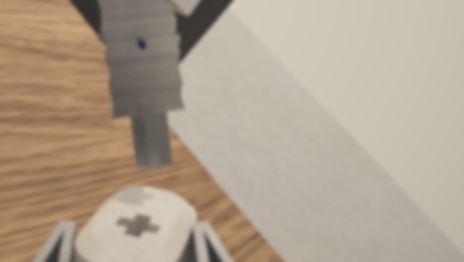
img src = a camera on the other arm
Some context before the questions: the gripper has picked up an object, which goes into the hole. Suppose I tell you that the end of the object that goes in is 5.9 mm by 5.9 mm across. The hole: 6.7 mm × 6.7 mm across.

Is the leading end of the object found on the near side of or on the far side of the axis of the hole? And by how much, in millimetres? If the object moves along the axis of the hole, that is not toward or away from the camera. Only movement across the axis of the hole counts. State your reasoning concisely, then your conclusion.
Tip at (154, 164), hole at (138, 225)
Gap along the axis ≈ 7.0 mm
Pushed straight in, it lands at (150, 200)
Its miss has a component of 25.6 px to the far side
Scale that way ≈ 3.07 px/mm
Offset = 25.6 / 3.07 = 8.3 mm
Answer: 8.3 mm to the far side
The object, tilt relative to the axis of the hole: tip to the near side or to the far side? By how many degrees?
4 degrees to the near side
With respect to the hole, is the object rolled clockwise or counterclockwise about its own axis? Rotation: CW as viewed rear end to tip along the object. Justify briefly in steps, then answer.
Across its tip, its midline runs from (136, 166) to (171, 161)
Matched to the hole, that would run from (137, 164) to (171, 164)
So it's rolled about 22° counterclockwise
Answer: Counterclockwise
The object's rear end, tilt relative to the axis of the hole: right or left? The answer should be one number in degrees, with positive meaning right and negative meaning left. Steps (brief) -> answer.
Tip at (154, 164)
20 mm back along its center line: (140, 46)
If it were straight, that would be at (164, 48)
The difference has a component of 23.9 px left
At about 6.39 px/mm, that's 23.9 / 6.39 = 3.7 mm
Its rear end leans asin(3.7 / 20) = 11° that way, so its tip points right
Answer: -11
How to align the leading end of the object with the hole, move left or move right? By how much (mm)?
1.6 mm left
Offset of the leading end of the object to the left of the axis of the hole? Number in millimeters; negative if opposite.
-1.6
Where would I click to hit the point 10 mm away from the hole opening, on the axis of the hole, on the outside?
(143, 169)
